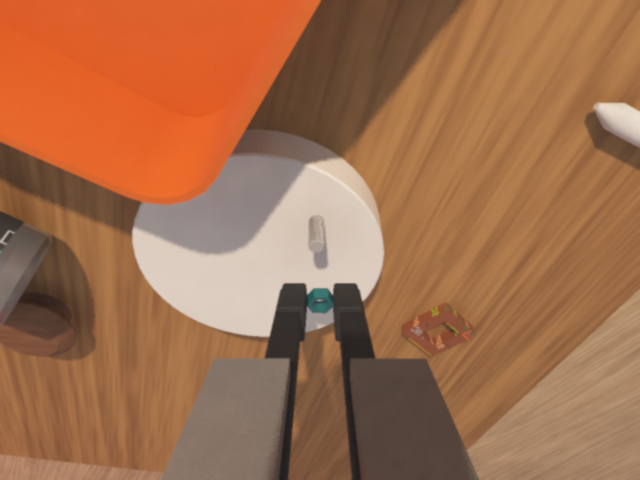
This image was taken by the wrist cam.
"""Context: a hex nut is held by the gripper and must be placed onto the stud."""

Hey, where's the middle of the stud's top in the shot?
[316, 247]
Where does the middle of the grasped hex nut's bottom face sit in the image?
[319, 295]
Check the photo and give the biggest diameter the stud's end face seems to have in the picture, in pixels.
16 px
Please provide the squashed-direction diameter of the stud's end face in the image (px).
12 px
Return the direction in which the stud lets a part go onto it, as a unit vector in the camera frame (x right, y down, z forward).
[0.00, -0.66, 0.75]
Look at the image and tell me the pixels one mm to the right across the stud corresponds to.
2.8
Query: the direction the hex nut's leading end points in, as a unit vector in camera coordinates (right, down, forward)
[-0.05, -0.68, 0.73]
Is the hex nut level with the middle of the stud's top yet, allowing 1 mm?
yes
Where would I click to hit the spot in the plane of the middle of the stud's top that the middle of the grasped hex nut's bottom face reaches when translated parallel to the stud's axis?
[319, 294]
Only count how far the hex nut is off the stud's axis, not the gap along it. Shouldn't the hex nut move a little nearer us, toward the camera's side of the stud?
Yes
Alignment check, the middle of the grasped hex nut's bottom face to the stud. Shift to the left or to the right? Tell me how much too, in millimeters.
left, 1.4 mm
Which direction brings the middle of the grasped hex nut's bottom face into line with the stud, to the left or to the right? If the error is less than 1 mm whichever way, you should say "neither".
left
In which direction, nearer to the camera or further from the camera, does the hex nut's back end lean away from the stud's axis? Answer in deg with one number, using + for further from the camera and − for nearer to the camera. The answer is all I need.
+1
